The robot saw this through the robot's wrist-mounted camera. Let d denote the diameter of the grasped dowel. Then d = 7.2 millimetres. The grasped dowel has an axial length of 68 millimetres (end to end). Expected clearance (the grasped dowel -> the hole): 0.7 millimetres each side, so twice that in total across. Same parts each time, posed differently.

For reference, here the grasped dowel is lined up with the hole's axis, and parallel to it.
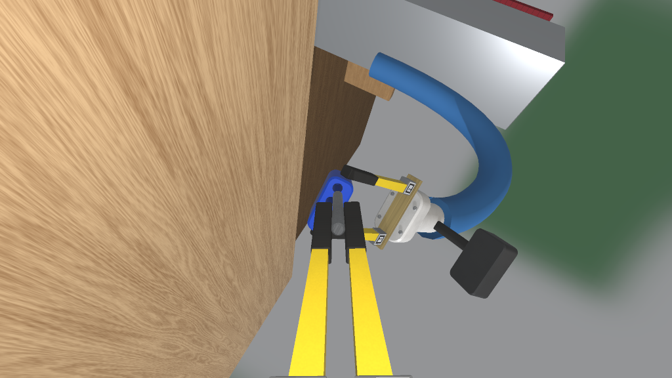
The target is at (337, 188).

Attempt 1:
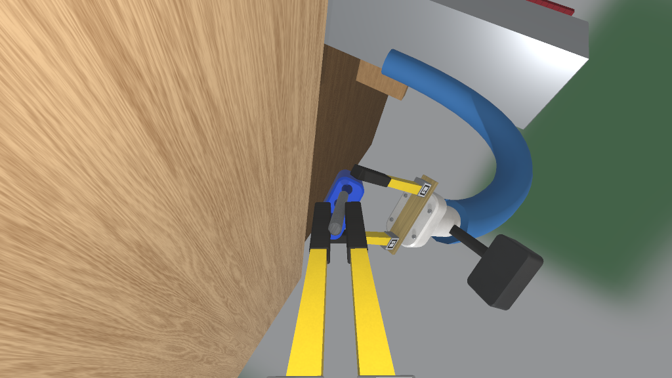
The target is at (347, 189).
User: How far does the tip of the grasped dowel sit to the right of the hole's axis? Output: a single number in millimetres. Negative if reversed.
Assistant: -2.5
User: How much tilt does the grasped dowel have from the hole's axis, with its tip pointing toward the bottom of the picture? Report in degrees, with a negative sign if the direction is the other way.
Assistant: 0
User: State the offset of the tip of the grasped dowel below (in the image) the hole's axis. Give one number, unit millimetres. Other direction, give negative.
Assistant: 3.1
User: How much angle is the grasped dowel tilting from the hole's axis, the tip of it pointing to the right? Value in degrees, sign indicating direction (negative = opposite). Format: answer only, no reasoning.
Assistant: 3
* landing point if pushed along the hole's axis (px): (343, 193)
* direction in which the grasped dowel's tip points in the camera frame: [0.10, -0.24, 0.97]

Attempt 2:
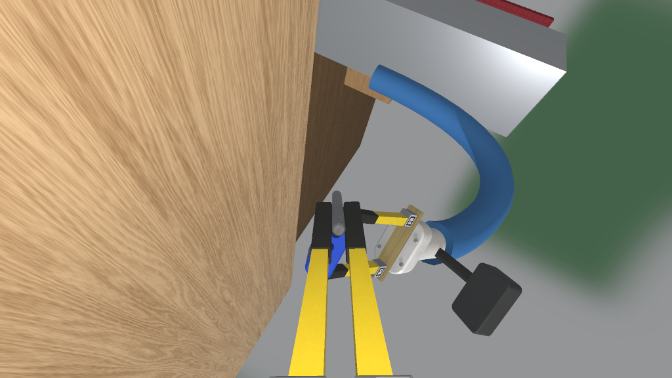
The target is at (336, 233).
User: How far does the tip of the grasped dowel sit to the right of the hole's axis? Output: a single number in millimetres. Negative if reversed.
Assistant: 0.5
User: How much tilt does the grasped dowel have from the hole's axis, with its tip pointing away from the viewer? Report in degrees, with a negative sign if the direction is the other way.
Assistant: 0
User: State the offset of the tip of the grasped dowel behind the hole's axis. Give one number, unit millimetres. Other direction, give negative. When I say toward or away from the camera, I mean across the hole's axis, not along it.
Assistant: -33.6
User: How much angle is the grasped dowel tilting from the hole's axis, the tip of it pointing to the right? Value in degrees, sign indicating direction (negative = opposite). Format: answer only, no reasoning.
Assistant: -1
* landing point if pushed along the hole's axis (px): (336, 193)
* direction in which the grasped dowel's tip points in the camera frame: [-0.01, -0.25, 0.97]

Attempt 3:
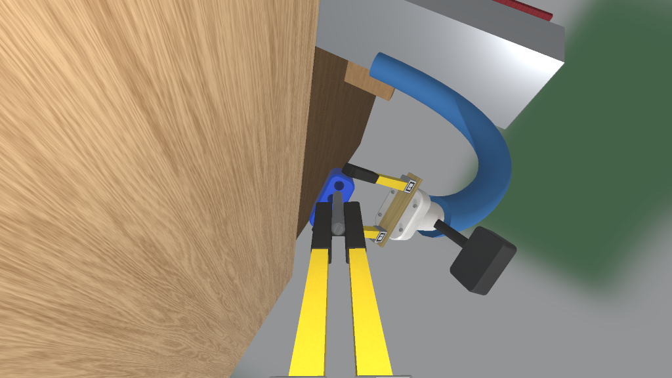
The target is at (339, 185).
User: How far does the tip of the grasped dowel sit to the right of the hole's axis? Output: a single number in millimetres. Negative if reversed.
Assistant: -1.3
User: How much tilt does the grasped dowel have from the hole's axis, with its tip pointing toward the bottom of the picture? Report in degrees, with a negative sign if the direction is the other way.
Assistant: 0
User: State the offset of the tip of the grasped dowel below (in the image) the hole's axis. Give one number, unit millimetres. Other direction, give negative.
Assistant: 1.1
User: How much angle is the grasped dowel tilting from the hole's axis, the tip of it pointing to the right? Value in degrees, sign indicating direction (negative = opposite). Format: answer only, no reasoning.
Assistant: 0
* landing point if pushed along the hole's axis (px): (337, 186)
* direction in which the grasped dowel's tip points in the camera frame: [0.01, -0.24, 0.97]

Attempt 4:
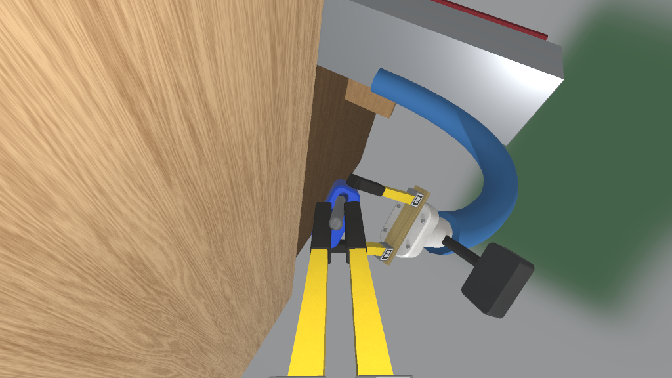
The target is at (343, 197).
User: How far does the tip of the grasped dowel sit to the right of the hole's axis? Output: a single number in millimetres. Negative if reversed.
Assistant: -2.2
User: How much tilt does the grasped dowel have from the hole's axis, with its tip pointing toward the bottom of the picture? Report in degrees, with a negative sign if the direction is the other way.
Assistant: 2
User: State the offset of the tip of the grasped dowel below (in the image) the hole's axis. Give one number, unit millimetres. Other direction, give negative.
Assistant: 0.1
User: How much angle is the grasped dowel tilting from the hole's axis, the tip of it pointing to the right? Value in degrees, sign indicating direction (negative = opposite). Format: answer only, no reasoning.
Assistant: 3
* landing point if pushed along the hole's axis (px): (340, 197)
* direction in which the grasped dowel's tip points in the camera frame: [0.06, -0.14, 0.99]

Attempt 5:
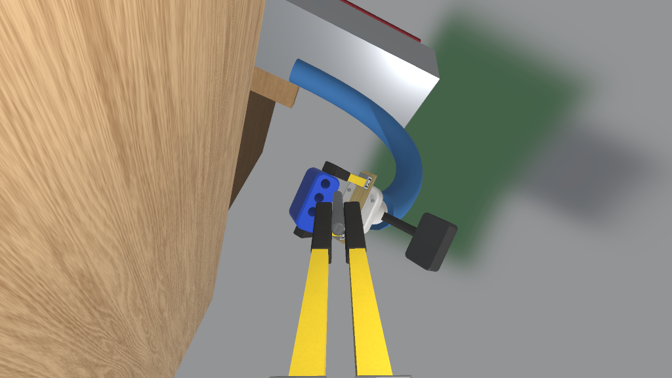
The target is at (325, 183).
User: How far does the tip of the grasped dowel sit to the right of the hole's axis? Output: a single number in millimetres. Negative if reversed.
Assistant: 0.4
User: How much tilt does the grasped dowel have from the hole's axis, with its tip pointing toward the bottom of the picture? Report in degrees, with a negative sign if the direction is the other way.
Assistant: -2
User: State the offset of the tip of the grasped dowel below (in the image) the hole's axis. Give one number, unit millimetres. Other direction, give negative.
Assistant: 3.3
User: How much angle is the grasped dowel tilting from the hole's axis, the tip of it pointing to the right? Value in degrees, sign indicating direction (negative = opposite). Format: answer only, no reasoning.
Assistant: 20
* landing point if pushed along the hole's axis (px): (325, 187)
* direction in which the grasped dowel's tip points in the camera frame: [0.01, -0.24, 0.97]

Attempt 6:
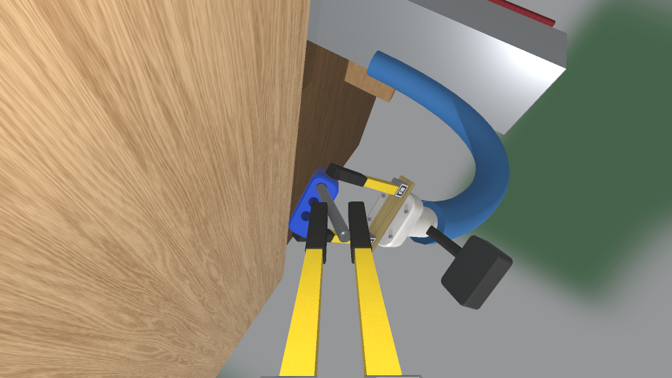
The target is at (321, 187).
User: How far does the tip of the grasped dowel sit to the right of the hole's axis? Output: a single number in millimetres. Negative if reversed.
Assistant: -0.1
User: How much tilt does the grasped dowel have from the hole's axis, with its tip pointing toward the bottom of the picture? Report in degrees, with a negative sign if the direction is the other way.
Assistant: -10
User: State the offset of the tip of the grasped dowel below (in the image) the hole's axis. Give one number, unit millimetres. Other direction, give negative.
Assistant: -1.9
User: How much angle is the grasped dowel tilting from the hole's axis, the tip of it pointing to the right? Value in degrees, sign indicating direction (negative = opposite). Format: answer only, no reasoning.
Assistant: -14
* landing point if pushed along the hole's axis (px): (321, 185)
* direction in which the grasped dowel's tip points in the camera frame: [-0.24, -0.39, 0.89]

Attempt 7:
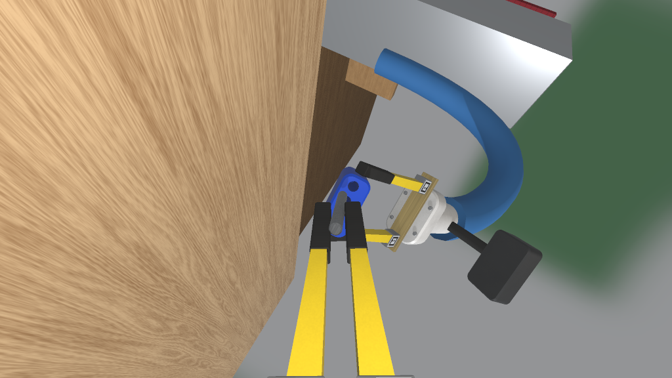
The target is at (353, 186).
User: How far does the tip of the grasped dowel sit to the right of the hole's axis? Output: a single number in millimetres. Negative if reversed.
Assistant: -8.4
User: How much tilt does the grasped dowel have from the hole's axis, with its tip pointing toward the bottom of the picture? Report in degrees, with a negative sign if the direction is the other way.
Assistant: 0
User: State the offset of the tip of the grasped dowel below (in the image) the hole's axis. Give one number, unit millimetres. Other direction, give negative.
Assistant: 5.8
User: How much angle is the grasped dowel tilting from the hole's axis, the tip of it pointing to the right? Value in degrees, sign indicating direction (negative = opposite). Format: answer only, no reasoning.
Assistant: 4
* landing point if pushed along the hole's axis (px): (342, 193)
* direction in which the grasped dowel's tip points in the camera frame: [0.08, -0.24, 0.97]
